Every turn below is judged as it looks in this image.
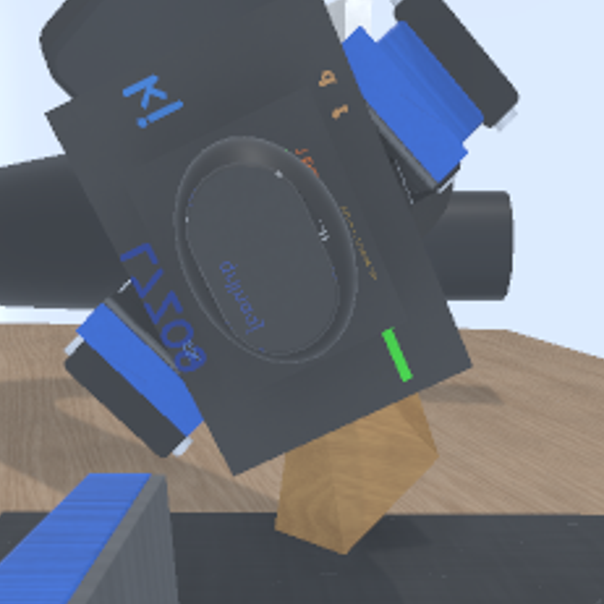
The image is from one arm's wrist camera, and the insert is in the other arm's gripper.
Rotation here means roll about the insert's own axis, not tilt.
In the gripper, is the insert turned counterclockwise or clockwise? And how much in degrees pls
Clockwise, 20°
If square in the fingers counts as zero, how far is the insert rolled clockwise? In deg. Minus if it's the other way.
+20
